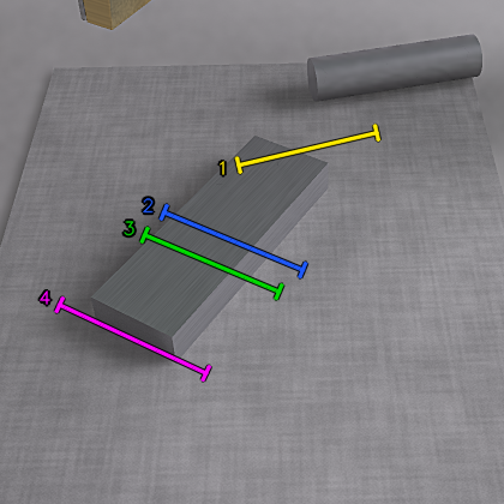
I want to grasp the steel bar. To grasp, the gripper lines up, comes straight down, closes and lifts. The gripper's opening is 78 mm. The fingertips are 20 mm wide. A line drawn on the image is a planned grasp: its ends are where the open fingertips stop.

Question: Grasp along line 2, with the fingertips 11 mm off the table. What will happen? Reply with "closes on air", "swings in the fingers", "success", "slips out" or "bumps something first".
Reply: success
